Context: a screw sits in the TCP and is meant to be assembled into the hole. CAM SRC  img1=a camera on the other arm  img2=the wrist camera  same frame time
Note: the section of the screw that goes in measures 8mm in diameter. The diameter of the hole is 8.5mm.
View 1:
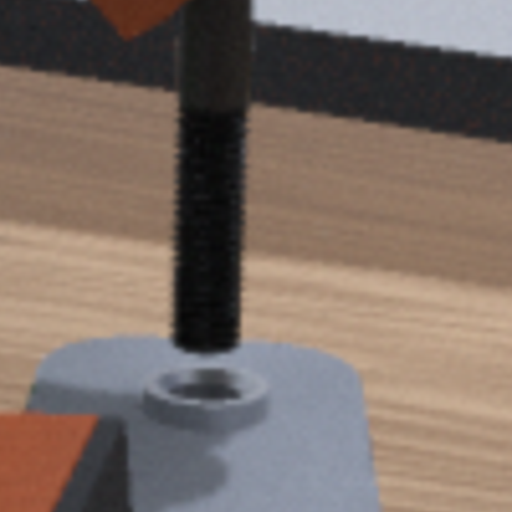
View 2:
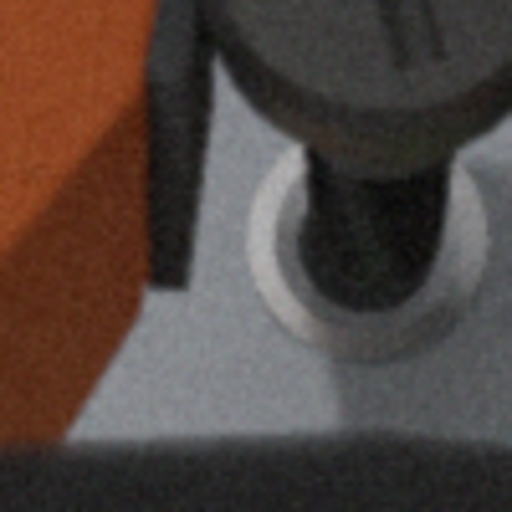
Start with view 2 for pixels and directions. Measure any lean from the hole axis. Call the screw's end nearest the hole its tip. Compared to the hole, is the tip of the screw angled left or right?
Left.
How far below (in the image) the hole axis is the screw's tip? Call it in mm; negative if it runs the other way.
0
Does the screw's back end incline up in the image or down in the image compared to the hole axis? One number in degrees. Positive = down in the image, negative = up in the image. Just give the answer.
-1
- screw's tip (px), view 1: (205, 343)
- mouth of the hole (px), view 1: (206, 384)
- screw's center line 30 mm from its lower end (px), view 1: (214, 76)
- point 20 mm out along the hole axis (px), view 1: (212, 211)
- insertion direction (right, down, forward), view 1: [-0.08, 0.93, 0.36]
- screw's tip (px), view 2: (377, 222)
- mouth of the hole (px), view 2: (367, 238)
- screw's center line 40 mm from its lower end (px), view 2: (383, 28)
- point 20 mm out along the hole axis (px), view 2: (356, 162)
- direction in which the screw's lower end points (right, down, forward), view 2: [0.03, 0.31, 0.95]
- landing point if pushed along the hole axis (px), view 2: (379, 240)
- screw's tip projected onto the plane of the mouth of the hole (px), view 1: (203, 385)
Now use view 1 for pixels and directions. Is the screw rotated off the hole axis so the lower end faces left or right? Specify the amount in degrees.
0°
